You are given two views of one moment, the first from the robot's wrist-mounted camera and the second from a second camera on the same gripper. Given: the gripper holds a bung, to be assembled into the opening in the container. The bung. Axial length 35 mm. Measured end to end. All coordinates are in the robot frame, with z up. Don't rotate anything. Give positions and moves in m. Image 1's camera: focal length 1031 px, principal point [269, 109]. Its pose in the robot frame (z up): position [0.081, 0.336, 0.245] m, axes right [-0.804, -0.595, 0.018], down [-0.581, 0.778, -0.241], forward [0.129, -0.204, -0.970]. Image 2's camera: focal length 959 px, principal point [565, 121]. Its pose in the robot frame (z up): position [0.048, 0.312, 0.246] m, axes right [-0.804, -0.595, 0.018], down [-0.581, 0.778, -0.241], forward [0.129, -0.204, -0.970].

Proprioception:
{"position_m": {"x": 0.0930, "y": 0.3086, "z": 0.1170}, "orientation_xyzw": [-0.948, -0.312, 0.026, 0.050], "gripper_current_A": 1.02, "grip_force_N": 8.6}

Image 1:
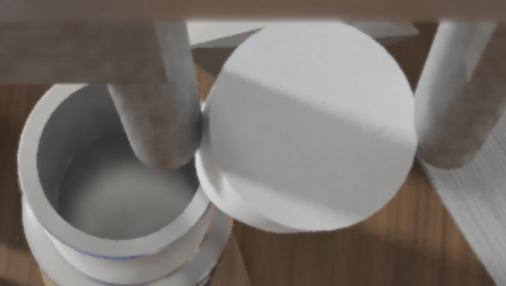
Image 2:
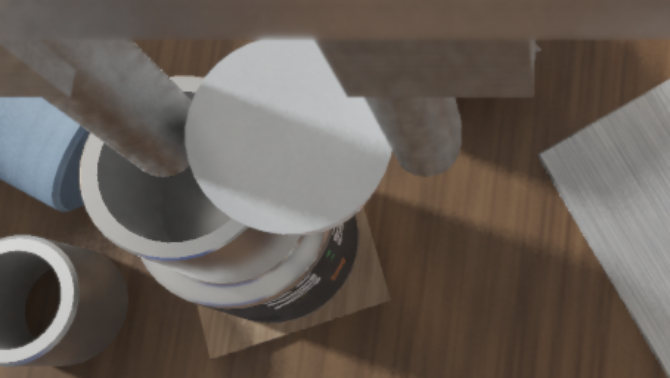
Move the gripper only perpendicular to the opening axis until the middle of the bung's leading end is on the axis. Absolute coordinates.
{"x": 0.1101, "y": 0.3208, "z": 0.1187}
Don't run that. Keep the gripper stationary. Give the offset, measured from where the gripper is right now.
{"x": 0.0000, "y": 0.0000, "z": 0.0000}
